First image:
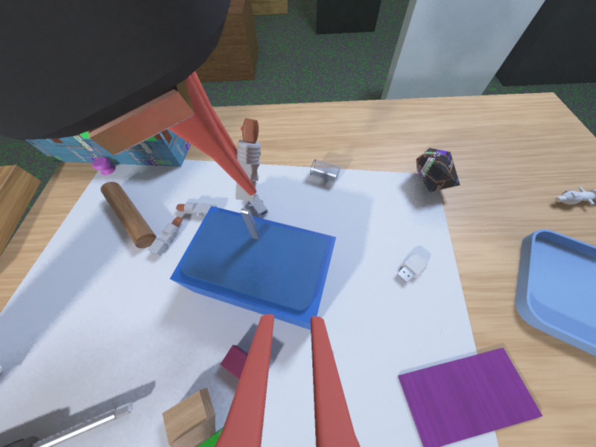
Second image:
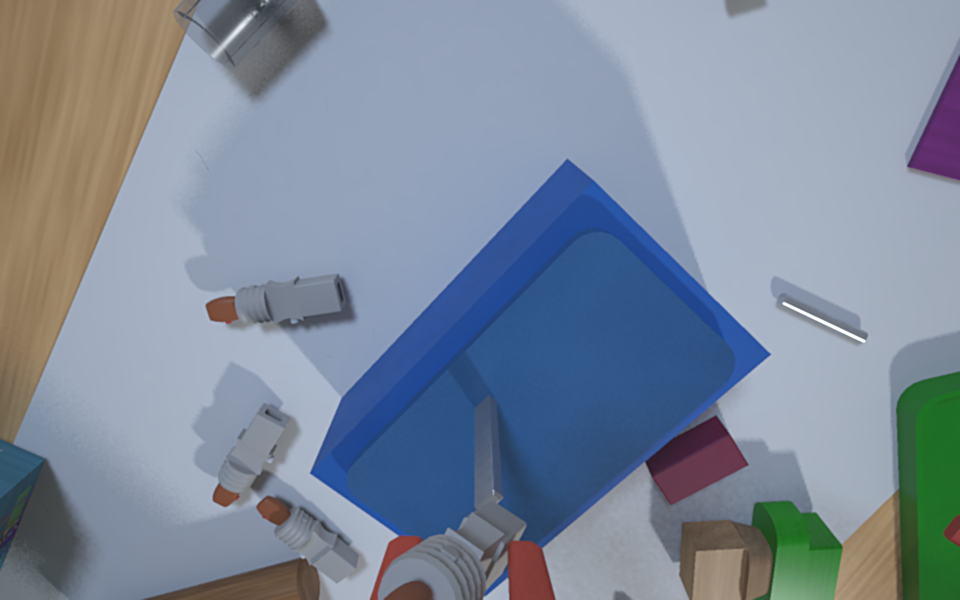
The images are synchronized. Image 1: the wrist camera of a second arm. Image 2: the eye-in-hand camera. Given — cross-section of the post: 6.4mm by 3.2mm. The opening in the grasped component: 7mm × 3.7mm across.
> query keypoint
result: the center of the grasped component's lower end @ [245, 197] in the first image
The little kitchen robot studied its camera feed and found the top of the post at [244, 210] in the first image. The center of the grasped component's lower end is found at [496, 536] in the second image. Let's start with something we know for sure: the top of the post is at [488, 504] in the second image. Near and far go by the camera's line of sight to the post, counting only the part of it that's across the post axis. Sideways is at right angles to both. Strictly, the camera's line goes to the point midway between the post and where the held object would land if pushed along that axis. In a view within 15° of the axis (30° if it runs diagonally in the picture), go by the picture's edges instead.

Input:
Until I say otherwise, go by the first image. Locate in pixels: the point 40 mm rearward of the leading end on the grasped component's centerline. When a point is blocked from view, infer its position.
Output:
[250, 133]
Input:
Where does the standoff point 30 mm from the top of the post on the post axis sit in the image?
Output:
[232, 182]
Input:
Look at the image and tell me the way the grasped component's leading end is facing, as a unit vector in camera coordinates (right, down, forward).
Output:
[-0.18, 0.85, 0.50]
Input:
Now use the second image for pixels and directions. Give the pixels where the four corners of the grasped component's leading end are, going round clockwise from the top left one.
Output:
[491, 499], [527, 523], [501, 575], [465, 550]
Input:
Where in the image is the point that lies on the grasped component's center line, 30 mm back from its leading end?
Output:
[431, 591]
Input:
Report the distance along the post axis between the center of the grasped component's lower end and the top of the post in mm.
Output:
14 mm
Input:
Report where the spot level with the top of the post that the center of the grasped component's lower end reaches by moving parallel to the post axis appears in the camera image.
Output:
[494, 491]
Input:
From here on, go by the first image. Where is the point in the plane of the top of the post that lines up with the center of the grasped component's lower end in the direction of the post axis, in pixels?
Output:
[249, 209]
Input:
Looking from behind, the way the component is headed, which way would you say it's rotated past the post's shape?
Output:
Counterclockwise.
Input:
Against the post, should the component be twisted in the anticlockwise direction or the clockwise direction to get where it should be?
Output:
clockwise
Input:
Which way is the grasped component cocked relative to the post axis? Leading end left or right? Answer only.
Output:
left
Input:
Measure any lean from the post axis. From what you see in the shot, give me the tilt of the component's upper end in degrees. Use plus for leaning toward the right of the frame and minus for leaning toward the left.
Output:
23°
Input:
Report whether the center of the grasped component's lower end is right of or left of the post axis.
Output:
right
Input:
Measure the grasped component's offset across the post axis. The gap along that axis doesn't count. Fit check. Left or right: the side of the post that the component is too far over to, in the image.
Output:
Right
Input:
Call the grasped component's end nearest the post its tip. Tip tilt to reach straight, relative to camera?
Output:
24° away from the camera.
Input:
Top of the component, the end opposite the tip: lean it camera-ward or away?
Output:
Camera-ward
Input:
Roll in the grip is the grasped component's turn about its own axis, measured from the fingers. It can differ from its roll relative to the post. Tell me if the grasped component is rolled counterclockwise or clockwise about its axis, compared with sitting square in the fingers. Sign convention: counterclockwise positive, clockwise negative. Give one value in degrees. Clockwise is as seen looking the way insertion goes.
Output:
-25
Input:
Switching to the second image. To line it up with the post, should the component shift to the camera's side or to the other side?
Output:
the other side
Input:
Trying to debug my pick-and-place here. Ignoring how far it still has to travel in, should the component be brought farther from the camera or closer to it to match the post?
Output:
Farther
